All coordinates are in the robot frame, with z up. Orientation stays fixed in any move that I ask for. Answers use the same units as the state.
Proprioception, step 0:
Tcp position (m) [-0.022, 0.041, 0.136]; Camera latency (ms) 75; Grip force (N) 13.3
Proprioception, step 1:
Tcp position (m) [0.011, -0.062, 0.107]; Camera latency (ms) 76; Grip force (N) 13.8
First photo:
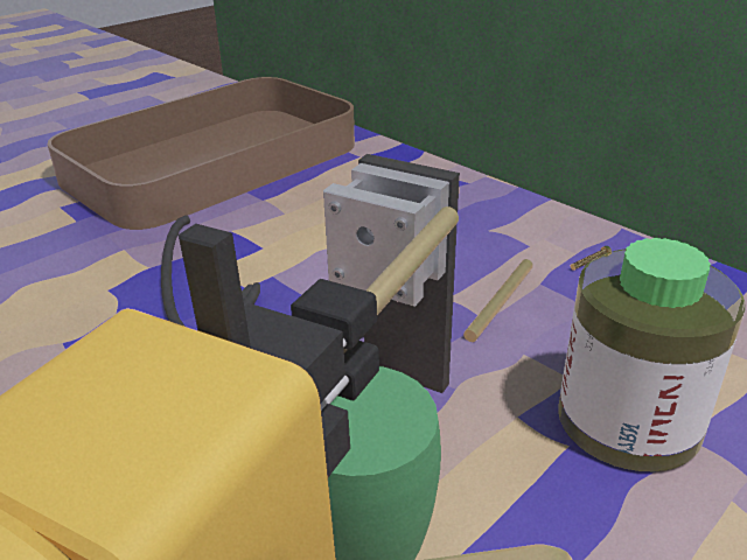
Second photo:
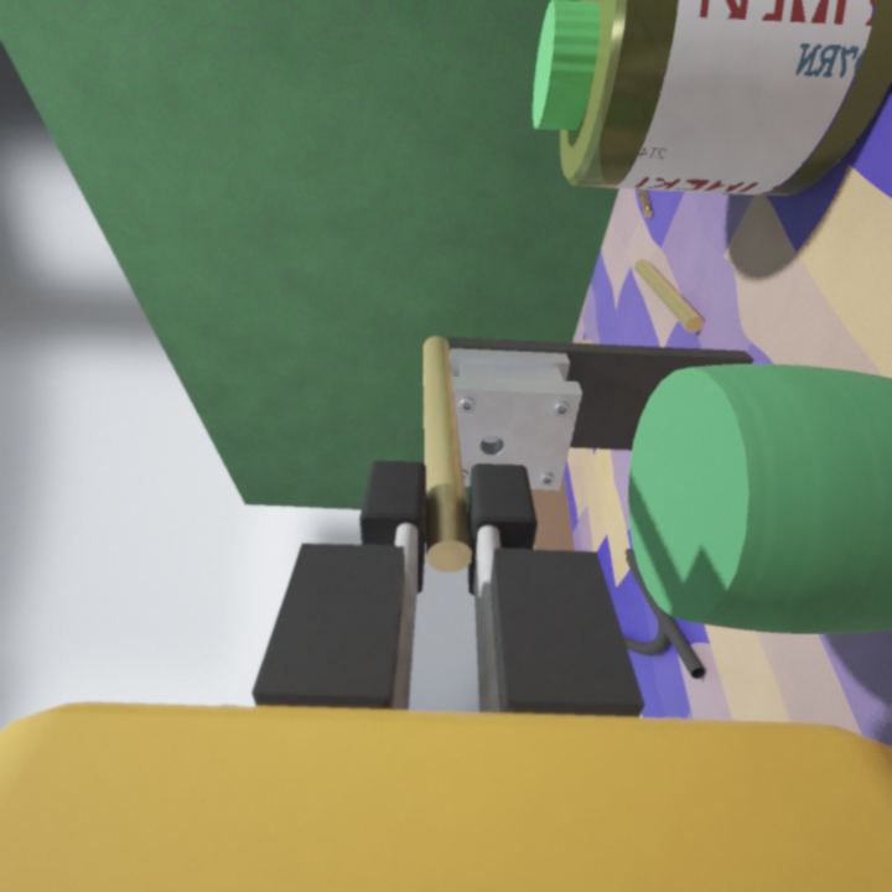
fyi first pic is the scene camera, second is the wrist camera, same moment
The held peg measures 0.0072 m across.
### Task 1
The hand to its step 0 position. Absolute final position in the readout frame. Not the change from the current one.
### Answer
[-0.022, 0.041, 0.136]
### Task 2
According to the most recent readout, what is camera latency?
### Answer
76 ms
